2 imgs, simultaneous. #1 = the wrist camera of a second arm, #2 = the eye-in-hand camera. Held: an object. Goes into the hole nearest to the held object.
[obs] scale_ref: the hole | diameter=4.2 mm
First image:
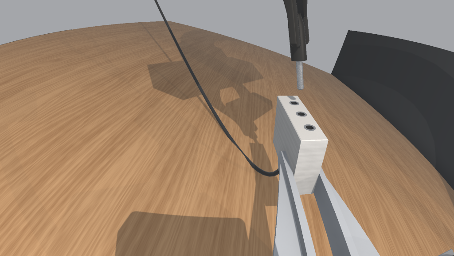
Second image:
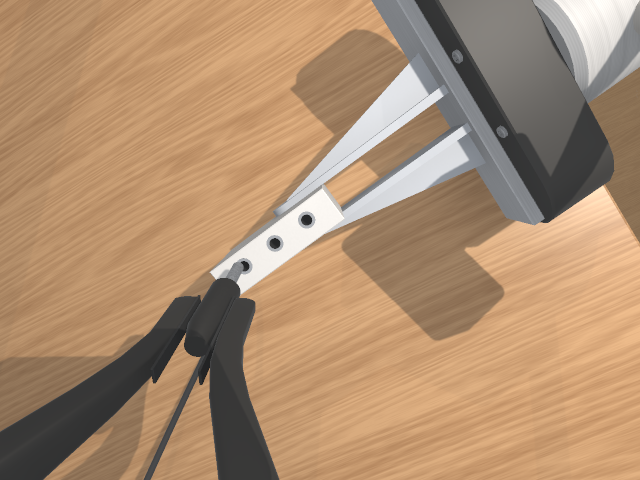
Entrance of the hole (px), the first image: [294, 103]
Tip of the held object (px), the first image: [300, 89]
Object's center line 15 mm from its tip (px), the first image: [299, 65]
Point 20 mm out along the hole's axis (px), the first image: [297, 72]
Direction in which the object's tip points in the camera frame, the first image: [0.14, 0.91, 0.40]
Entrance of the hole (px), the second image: [244, 266]
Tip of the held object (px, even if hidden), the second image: [238, 266]
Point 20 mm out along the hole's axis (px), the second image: [231, 283]
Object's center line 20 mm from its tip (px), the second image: [223, 294]
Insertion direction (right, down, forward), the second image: [-0.01, -0.22, 0.98]
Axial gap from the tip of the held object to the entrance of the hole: 10 mm
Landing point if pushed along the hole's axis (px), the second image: [244, 258]
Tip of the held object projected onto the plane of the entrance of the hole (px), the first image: [298, 104]

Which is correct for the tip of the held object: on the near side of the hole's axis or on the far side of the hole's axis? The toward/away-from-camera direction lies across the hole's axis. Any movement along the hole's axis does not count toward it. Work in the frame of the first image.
Near side

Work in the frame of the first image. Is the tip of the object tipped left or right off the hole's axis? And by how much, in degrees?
Right, 9 deg

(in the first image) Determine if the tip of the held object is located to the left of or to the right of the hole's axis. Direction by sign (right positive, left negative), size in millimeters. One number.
3

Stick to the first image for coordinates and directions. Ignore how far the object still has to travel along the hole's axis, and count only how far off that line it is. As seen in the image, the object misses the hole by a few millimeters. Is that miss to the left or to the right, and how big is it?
To the right, 3 mm

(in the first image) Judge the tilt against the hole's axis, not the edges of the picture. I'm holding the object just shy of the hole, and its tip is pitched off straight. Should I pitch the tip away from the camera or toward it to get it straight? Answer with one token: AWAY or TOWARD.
AWAY

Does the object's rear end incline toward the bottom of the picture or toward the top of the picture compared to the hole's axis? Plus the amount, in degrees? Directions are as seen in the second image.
Down, 9 deg

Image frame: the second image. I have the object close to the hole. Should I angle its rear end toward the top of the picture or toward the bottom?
Top

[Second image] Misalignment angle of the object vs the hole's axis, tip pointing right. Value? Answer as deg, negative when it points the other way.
1
